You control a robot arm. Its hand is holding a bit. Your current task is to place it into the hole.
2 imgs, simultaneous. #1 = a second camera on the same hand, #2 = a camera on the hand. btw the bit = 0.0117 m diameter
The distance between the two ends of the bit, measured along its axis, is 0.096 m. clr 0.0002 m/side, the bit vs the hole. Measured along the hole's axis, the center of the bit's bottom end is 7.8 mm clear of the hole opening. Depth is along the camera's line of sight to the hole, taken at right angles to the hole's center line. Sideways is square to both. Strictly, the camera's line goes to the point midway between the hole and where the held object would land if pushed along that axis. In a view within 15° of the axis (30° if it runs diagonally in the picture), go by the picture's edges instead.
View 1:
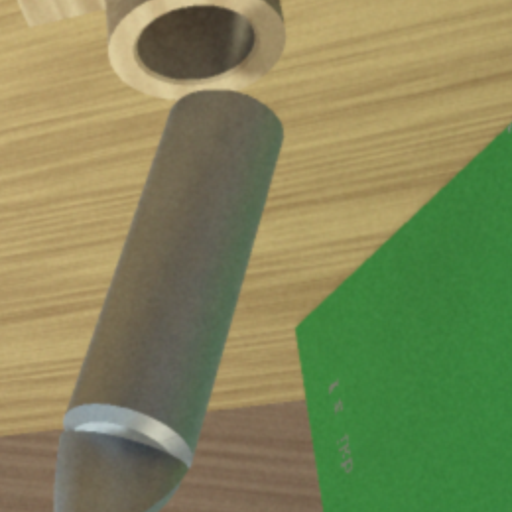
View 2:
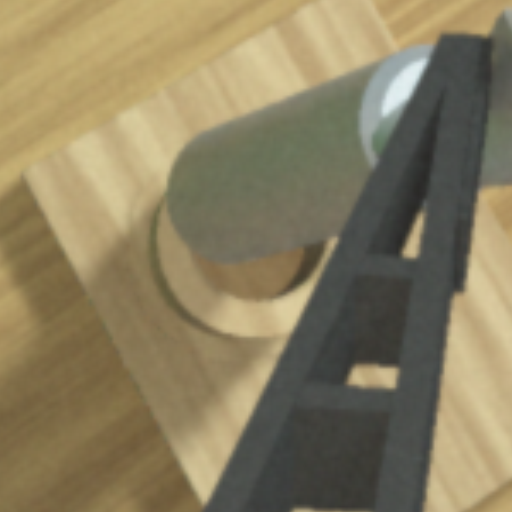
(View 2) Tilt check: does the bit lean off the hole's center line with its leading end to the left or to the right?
left
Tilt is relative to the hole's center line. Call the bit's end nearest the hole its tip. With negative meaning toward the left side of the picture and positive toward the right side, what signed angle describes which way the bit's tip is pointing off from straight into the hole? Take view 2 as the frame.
-17.1°
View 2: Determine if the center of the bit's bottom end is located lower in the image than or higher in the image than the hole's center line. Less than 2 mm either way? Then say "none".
higher
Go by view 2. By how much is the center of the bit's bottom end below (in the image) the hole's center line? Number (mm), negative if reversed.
-2.5
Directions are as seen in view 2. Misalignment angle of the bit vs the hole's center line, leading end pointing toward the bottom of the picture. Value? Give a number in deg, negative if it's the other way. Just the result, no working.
3.8
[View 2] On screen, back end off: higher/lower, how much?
Higher, 3.8°
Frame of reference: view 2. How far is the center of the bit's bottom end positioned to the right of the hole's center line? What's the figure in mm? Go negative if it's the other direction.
-3.7
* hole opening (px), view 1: (195, 46)
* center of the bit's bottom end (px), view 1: (227, 119)
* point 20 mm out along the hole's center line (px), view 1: (212, 188)
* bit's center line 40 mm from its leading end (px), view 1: (131, 424)
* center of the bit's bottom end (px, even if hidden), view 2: (226, 195)
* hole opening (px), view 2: (261, 230)
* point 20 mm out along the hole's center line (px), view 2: (279, 218)
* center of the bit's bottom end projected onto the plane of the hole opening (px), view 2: (220, 201)
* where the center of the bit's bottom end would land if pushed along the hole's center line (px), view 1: (220, 66)
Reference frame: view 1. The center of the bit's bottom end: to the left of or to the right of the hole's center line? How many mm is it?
right, 2.3 mm
